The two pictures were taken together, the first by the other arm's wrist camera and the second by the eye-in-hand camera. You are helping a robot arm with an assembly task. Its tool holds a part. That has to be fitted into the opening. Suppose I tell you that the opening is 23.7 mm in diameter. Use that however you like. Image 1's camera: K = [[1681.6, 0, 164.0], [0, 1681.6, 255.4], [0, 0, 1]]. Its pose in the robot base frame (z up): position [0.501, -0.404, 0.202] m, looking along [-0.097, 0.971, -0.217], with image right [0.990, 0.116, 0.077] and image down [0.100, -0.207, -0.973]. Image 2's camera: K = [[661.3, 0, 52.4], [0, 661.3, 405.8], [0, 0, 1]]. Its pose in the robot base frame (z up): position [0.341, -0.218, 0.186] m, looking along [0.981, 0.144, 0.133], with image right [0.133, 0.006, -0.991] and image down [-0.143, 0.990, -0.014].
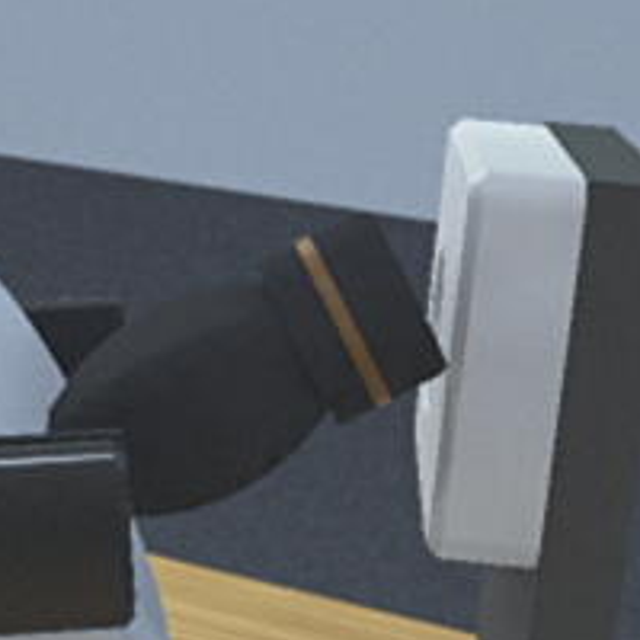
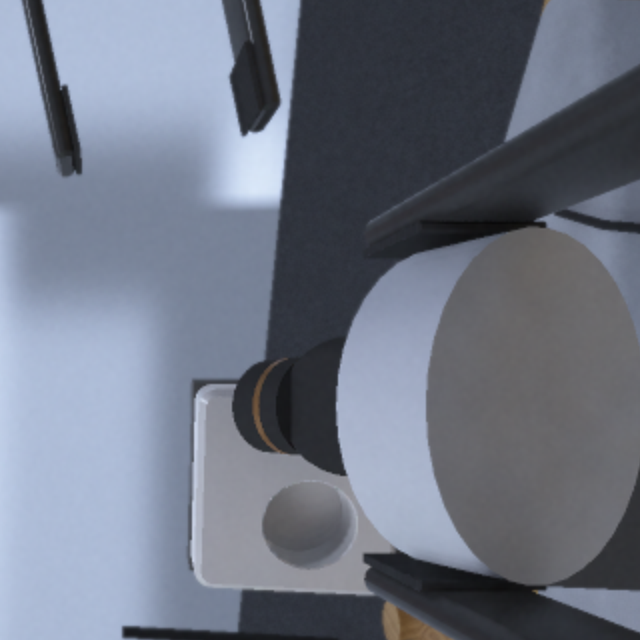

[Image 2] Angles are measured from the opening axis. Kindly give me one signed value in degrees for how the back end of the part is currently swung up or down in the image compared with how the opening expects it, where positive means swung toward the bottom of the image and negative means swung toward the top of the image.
-8°
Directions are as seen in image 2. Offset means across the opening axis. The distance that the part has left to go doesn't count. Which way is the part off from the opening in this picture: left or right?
left
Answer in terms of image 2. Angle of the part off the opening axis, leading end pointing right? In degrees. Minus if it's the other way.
-31
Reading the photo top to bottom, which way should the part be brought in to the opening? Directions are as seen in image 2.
Toward the bottom
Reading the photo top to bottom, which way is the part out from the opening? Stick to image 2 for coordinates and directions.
Toward the top
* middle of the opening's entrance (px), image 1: (433, 330)
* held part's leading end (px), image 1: (407, 289)
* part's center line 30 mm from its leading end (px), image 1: (197, 394)
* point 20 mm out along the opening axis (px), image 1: (298, 316)
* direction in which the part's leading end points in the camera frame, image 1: [0.89, -0.45, -0.07]
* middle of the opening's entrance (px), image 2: (309, 525)
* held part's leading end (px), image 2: (267, 406)
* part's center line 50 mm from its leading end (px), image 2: (458, 406)
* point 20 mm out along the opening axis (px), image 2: (330, 552)
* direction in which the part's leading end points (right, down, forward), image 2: [-0.41, 0.00, 0.91]
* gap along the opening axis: 6.1 mm
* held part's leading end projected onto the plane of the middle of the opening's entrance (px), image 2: (262, 402)
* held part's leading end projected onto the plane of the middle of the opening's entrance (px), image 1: (455, 293)
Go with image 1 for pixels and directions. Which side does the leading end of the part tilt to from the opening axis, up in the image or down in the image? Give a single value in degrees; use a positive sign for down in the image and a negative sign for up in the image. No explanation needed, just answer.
-33
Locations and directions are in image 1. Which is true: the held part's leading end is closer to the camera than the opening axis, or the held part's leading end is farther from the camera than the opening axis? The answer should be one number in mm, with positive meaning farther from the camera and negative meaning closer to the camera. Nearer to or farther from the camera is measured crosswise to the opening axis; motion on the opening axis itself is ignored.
-34.9
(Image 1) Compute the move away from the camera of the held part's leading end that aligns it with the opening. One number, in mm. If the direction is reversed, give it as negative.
34.9
